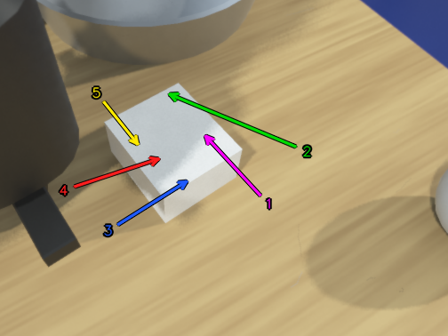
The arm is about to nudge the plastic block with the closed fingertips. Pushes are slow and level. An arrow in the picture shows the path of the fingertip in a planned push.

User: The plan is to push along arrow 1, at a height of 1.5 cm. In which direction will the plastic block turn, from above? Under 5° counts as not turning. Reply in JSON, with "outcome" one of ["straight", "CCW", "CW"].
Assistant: {"outcome": "CCW"}
